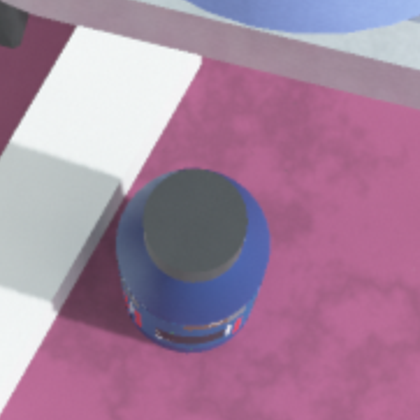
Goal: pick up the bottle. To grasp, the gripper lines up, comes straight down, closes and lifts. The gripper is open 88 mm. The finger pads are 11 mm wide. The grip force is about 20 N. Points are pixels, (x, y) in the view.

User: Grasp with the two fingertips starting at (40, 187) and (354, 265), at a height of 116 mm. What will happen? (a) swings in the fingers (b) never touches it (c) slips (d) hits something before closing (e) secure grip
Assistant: e
